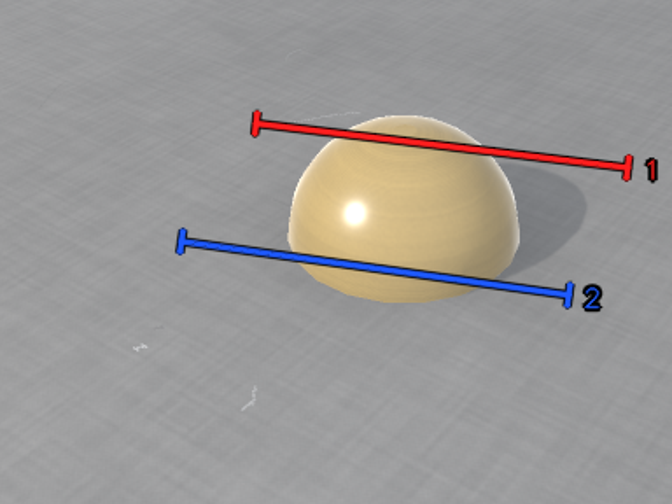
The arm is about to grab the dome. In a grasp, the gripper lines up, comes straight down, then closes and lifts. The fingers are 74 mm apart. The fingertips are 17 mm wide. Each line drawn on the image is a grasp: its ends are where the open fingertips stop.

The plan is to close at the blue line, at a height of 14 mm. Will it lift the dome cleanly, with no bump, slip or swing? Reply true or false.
false
